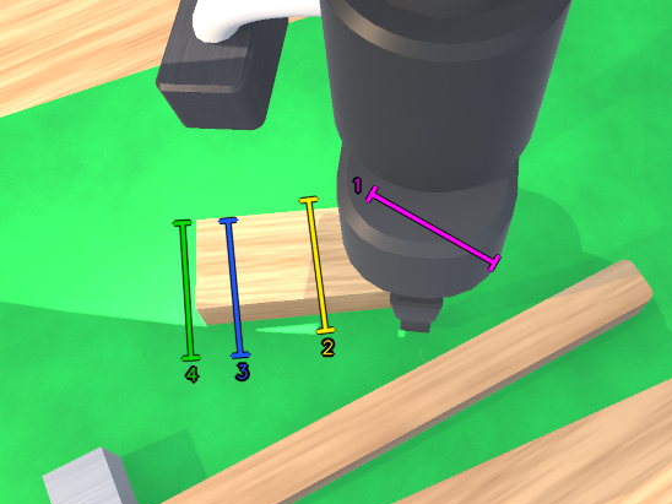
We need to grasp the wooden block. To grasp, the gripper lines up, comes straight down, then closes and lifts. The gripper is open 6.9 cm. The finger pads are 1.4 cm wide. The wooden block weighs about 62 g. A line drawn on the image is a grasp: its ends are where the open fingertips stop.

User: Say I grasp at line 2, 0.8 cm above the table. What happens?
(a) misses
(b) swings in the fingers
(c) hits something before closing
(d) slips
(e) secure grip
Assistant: e
